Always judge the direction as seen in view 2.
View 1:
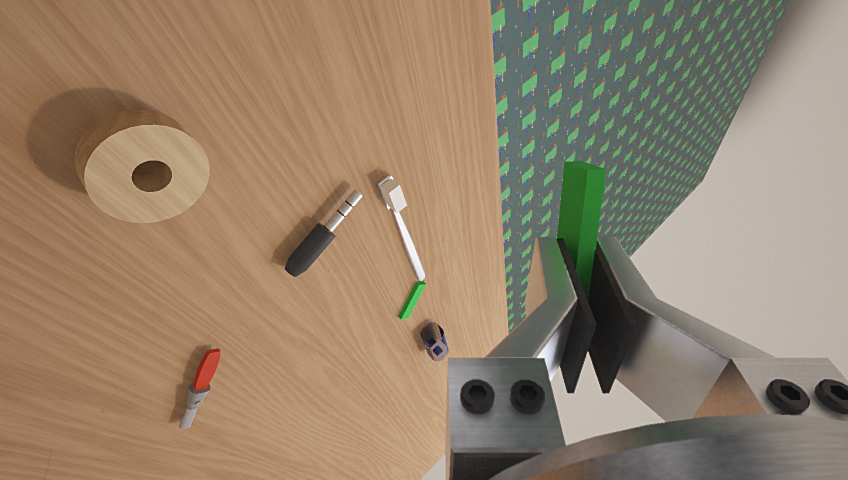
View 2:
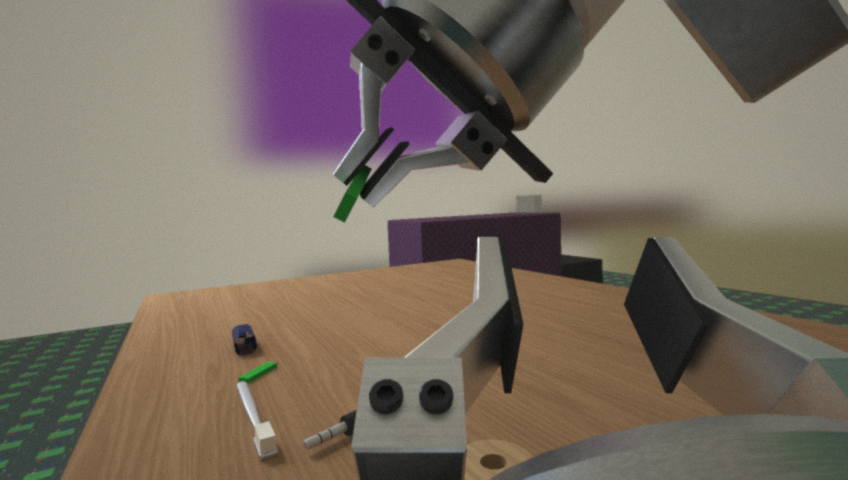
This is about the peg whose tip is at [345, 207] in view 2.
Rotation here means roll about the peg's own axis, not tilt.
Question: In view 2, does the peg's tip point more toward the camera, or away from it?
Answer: Toward
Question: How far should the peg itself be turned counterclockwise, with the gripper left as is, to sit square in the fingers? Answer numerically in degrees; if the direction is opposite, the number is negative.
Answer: -12.9
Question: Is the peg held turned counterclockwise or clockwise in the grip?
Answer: Counterclockwise
